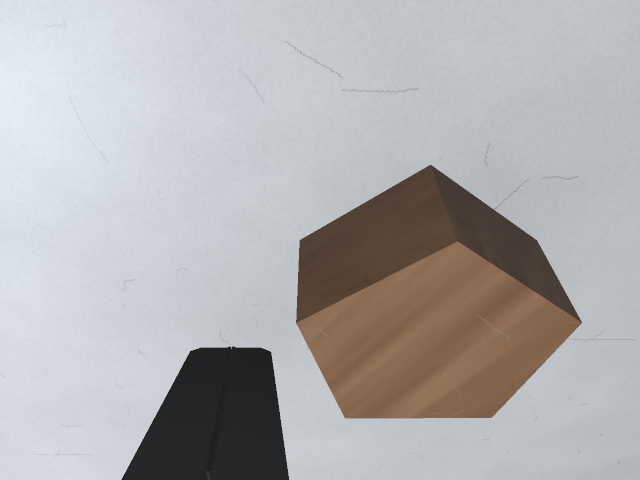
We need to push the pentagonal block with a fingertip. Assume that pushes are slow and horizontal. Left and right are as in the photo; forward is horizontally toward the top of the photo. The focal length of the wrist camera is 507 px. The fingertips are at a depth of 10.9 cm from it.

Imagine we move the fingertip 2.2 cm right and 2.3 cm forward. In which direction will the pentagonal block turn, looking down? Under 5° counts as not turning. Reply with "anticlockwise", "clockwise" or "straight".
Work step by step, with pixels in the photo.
The push goes from (232, 352) to (338, 271).
In the photo, it goes mostly right.
The center of mass is at (422, 307). Projected to the push's height, it's at (423, 311).
The push's line passes above the center of mass.
Pushing right, above the center of mass, turns it clockwise.
Answer: clockwise
